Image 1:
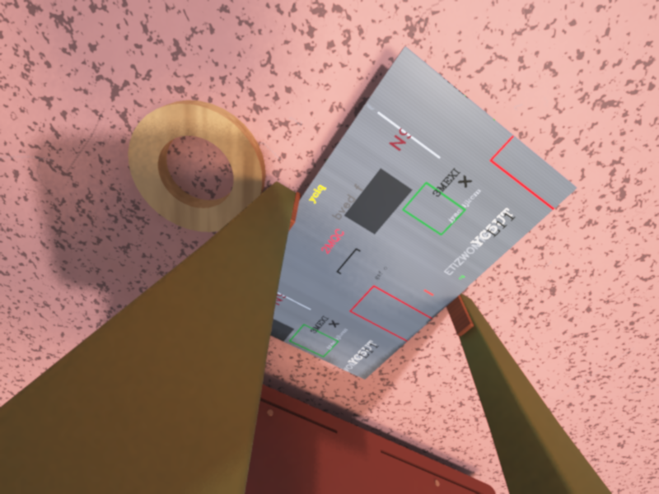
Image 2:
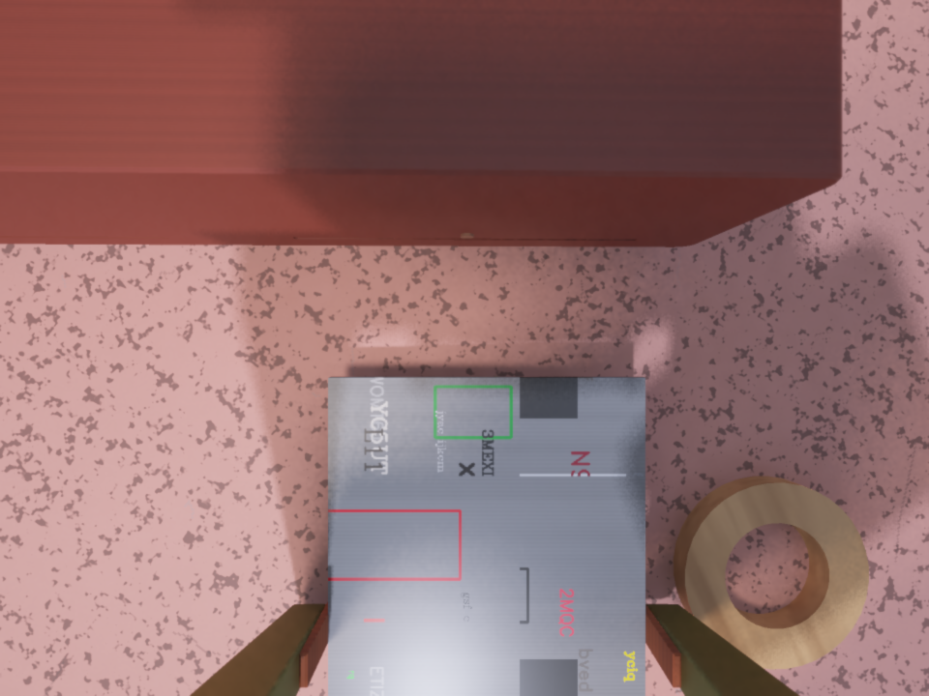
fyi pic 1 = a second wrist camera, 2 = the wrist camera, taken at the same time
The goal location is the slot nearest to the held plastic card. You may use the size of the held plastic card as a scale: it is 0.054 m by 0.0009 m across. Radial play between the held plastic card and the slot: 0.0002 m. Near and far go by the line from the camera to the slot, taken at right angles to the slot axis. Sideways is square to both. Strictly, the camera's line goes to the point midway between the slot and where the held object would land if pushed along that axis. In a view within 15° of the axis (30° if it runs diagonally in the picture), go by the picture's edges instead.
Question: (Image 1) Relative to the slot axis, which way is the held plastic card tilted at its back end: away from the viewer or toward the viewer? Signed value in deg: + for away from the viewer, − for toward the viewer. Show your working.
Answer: Tip at x=298, y=348
50 mm back along its center line: x=395, y=238
If it were straight, that would be at x=395, y=238
The difference has a component of 0.0 px away from the viewer
At about 1.23 px/mm, that's 0.0 / 1.23 = 0.0 mm
Its back end leans asin(0.0 / 50) = 0° that way
Answer: 0
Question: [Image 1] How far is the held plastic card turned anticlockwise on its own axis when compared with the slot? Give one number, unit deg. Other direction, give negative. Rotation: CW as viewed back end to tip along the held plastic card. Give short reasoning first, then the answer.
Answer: Across its tip, its midline runs from x=226, y=314 to x=361, y=377
Matched to the slot, that would run from x=227, y=313 to x=361, y=378
So it's rolled about 1° anticlockwise
Answer: 1
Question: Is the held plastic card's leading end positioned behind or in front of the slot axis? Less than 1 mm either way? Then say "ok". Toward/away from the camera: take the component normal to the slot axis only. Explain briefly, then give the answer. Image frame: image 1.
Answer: Image 1: tip at x=298, y=348, slot at x=271, y=403
Image 2: tip at x=486, y=376, slot at x=466, y=239
Let g be the gap along the axis, d the offset away from image 1's camera, and s the offset to the right in image 1
s ≈ -6.1 mm
In image 1 it looks 17.3 mm out along the axis: 0.65 g + 0.76 d + 0.03 s = 17.3
In image 2 it looks 23.1 mm out along the axis: 0.98 g + 0.18 d - 0.1 s = 23.1
Solving: g = 22.2 mm, d = 4.0 mm
Answer: Behind
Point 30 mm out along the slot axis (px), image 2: x=466, y=427
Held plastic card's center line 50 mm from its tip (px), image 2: x=486, y=668
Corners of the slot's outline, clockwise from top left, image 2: x=300, y=237, x=630, y=239, x=627, y=240, x=302, y=239
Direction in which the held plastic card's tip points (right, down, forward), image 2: [0.00, -1.00, 0.00]
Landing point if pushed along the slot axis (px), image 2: x=486, y=247
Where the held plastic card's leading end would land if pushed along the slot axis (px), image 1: x=265, y=384
